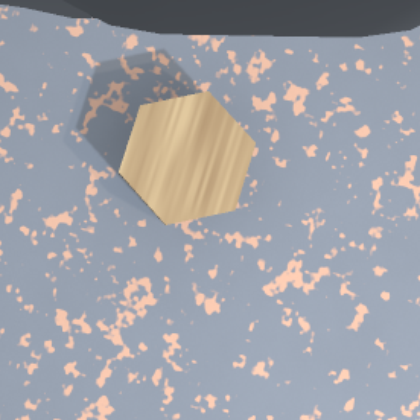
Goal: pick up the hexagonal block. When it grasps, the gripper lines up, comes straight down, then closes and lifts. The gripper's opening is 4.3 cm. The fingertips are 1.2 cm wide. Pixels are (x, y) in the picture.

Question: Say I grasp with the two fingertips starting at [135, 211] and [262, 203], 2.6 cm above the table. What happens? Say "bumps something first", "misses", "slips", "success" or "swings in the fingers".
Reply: misses
